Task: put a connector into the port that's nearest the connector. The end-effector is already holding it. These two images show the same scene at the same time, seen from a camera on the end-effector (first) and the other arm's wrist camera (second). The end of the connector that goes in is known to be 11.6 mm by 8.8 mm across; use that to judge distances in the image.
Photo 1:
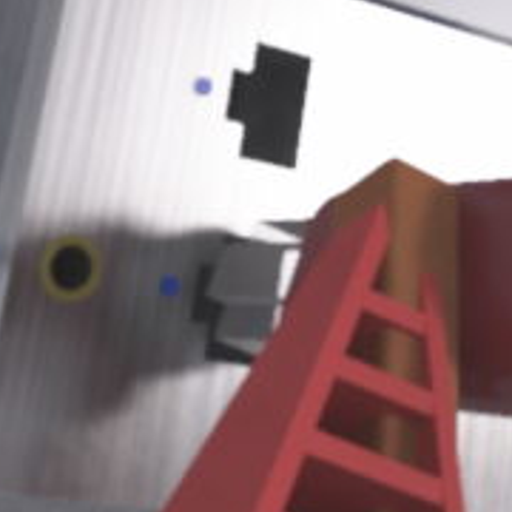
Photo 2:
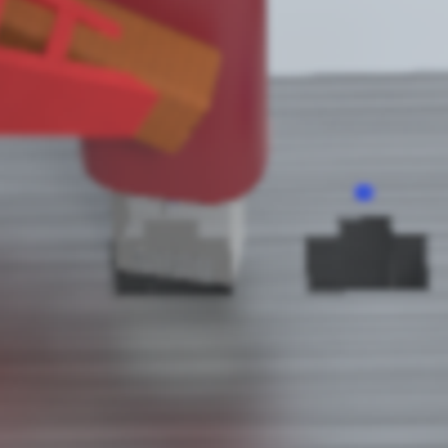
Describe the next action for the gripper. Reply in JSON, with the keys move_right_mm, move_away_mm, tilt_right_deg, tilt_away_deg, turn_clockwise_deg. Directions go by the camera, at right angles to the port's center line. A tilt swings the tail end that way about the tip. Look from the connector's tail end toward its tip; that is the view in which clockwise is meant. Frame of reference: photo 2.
{"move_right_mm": -1.0, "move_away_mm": 0.2, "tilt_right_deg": 0, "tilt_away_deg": -1, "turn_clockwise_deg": -11}
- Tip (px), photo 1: [261, 290]
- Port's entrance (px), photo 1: [246, 300]
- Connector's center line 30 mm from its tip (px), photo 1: [445, 293]
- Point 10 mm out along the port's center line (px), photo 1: [300, 302]
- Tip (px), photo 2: [181, 251]
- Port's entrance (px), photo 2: [171, 266]
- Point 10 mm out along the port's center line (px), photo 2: [167, 204]
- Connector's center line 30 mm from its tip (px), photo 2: [168, 46]
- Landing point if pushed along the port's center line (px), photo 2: [181, 267]
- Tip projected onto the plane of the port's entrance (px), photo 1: [248, 290]
